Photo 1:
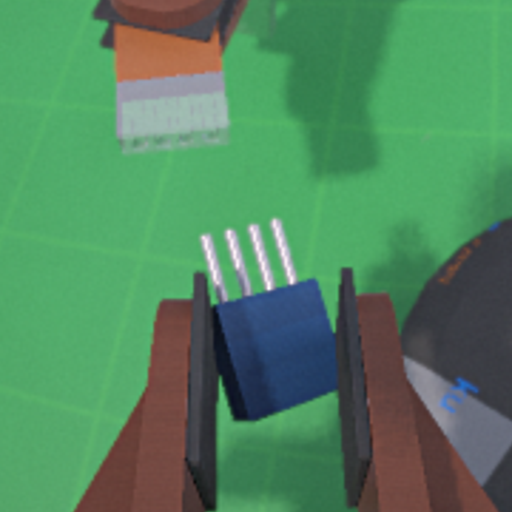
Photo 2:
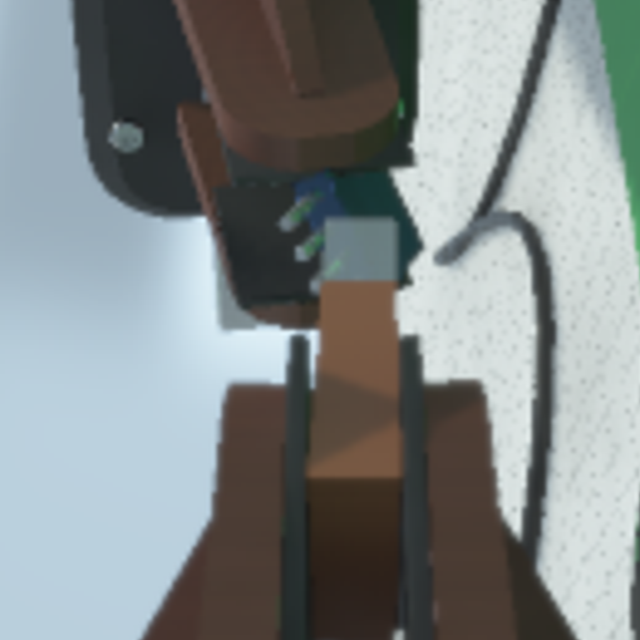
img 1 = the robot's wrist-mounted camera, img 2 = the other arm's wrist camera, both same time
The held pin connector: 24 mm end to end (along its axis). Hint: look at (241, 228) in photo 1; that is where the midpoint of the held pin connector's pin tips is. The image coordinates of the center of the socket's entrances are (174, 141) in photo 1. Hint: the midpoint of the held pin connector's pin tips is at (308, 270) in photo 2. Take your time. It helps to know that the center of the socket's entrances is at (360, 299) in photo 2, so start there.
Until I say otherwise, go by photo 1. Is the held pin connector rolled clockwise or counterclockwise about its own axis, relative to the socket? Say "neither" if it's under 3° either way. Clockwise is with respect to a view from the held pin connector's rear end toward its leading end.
clockwise
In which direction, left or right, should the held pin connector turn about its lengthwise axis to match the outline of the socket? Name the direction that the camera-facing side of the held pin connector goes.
left
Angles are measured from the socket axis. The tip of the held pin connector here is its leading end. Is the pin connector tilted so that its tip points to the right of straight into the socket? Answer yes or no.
no
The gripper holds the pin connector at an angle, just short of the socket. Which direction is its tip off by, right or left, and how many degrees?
Left, 9 degrees
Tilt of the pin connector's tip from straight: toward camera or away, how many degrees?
Toward, 18°
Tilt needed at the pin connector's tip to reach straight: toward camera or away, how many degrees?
Away, 18°
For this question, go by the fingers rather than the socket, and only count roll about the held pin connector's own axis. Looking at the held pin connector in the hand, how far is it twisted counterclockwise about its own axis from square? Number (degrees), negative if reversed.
-32
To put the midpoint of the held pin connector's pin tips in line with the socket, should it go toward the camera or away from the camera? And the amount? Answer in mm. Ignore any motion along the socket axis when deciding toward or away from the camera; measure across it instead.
away, 6 mm
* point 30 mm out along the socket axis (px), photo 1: (192, 343)
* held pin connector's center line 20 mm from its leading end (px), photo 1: (284, 378)
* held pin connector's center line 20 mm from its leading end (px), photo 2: (372, 204)
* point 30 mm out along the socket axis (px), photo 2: (364, 141)
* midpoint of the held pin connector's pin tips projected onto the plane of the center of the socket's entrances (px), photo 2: (299, 373)
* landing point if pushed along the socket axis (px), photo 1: (227, 116)
